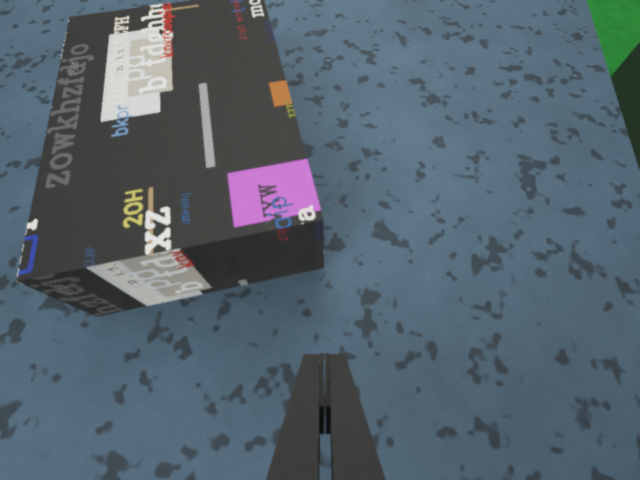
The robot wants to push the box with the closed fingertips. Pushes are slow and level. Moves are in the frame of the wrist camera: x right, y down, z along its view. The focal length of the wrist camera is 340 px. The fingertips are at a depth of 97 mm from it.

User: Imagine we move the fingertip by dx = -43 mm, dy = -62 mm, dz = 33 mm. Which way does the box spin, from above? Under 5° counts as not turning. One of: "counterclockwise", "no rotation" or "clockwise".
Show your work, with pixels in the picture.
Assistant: The push goes from [324, 365] to [209, 170].
In the picture, it goes mostly up.
The center of mass is at [188, 134].
The push's line passes through the center of mass.
Pushing up, through the center of mass, slides it with almost no turn.
Answer: no rotation
